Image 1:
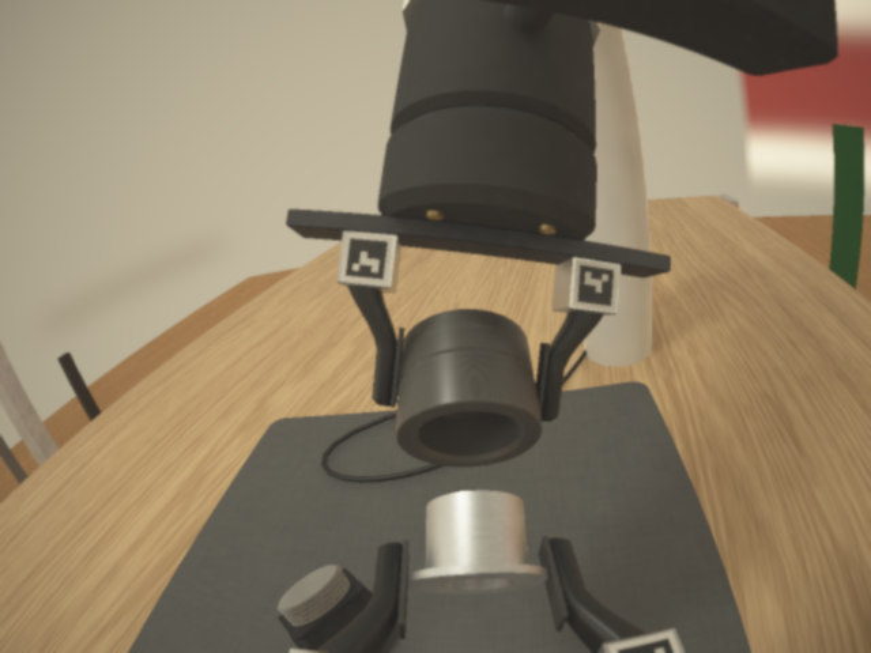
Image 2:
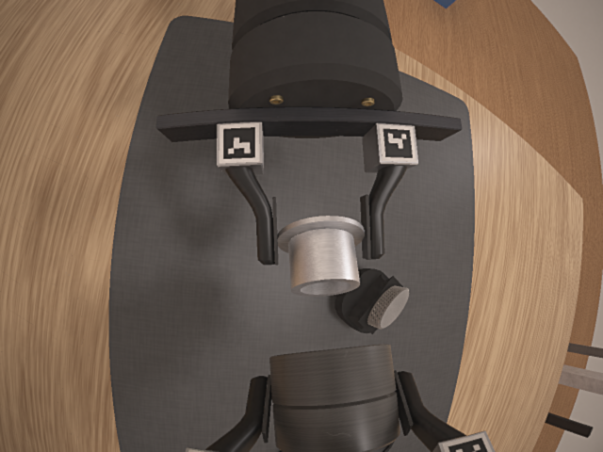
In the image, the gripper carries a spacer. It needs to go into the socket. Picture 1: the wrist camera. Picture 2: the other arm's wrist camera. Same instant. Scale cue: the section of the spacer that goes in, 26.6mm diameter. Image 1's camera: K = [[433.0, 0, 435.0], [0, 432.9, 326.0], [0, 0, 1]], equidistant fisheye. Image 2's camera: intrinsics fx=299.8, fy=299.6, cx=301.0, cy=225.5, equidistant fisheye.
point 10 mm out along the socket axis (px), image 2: (327, 327)
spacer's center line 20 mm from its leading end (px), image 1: (477, 577)
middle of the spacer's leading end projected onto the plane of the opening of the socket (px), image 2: (332, 351)
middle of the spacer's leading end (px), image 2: (325, 288)
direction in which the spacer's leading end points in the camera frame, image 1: [0.01, -0.73, 0.68]
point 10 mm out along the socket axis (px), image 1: (470, 468)
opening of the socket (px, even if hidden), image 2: (330, 352)
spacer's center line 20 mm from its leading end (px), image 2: (320, 240)
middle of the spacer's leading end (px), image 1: (474, 507)

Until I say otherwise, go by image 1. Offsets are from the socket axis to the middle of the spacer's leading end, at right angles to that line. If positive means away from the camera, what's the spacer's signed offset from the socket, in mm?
-5.8 mm

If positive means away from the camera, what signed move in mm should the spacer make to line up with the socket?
+5.8 mm
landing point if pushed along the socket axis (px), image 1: (471, 430)
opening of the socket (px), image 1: (469, 439)

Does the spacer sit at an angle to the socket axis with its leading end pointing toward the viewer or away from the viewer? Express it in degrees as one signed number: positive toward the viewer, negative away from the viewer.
-1
